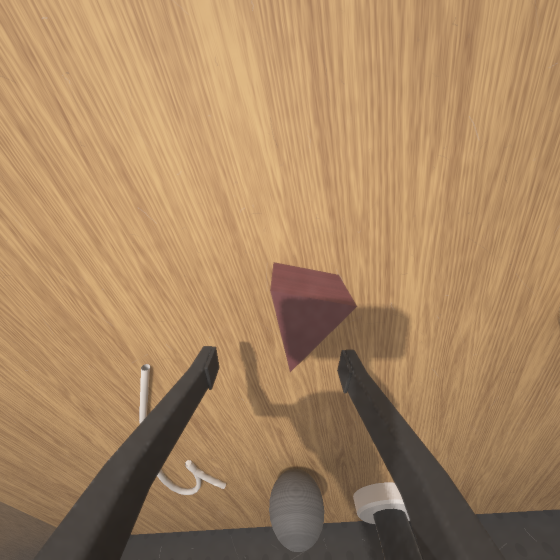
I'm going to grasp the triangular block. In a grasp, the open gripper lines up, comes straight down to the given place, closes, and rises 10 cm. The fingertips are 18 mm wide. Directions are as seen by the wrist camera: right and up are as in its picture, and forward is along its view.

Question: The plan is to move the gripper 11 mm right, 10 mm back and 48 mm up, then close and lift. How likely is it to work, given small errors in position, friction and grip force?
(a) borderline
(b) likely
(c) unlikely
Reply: a

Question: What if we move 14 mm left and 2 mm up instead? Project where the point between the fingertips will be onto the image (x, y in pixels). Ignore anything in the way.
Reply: (255, 355)

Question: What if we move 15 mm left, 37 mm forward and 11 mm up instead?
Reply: (260, 327)

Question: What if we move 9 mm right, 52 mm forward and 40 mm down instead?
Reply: (288, 380)

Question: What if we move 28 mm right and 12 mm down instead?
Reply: (323, 378)

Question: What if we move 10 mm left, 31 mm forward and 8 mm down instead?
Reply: (266, 353)

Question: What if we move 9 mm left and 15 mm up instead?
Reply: (263, 333)

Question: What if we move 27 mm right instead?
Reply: (322, 358)
